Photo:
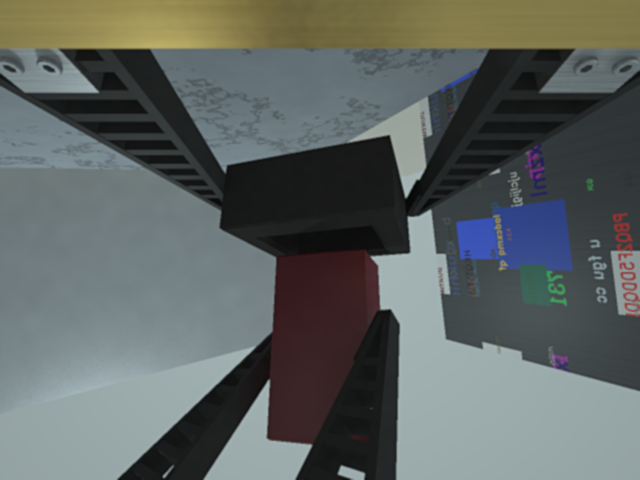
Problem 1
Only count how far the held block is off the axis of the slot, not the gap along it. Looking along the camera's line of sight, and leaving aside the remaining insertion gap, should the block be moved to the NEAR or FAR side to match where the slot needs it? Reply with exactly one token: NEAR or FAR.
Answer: NEAR

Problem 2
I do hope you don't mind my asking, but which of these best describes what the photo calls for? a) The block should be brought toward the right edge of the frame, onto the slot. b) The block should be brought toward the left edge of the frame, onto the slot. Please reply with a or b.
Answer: b
